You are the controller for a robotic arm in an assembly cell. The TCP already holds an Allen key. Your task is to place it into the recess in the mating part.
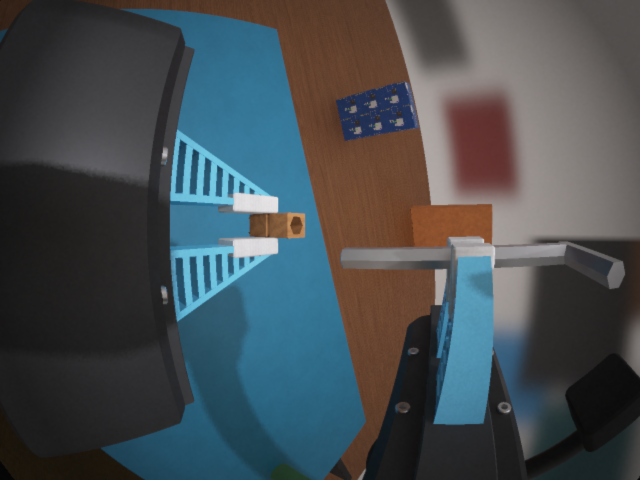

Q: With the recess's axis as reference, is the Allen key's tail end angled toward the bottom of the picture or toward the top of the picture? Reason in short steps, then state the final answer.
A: Tip at [343, 257]
50 mm back along its center line: [498, 256]
If it were straight, that would be at [503, 266]
The difference has a component of 8.8 px toward the top of the picture
At about 3.51 px/mm, that's 8.8 / 3.51 = 2.5 mm
Its tail end leans asin(2.5 / 50) = 3° that way, so its tip points toward the bottom of the picture
Answer: up
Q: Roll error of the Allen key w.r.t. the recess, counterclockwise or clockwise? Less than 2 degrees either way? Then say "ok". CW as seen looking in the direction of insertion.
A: counterclockwise
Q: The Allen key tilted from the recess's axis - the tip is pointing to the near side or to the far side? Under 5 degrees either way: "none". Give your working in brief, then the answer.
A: If it were straight, the Allen key would be seen about 62° from end-on
It's seen about 71° from end-on
Its tail end leans 71 - 62 = 9° to the far side, so its tip points to the near side
Answer: near side
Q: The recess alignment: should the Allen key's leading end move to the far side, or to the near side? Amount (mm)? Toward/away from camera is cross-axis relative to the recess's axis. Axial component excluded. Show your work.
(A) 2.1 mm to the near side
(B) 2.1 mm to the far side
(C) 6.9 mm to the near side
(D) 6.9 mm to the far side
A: Tip at [343, 257], recess at [296, 225]
Gap along the axis ≈ 22.1 mm
Pushed straight in, it lands at [291, 253]
Its miss has a component of 3.5 px to the near side
Scale that way ≈ 1.67 px/mm
Offset = 3.5 / 1.67 = 2.1 mm
Answer: B
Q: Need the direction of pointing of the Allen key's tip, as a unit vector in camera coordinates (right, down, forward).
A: [-0.92, 0.03, 0.39]
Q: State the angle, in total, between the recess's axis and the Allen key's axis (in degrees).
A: 10 degrees
